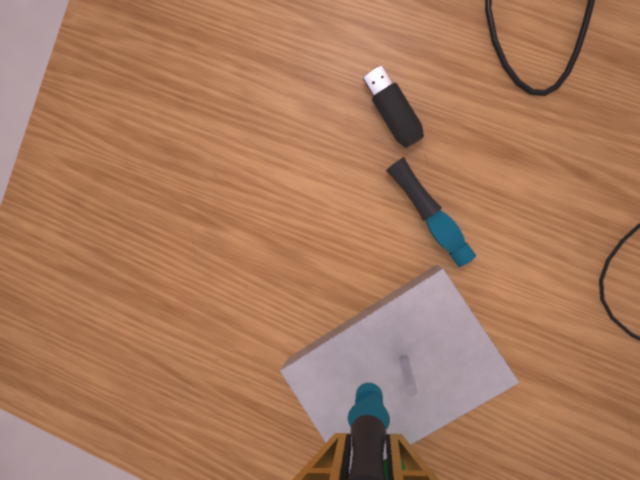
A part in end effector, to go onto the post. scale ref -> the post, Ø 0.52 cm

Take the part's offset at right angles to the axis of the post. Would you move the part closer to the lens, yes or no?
Yes
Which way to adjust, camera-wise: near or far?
Near.
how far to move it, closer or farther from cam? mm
closer, 0.8 mm
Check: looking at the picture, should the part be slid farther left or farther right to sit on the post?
Farther right
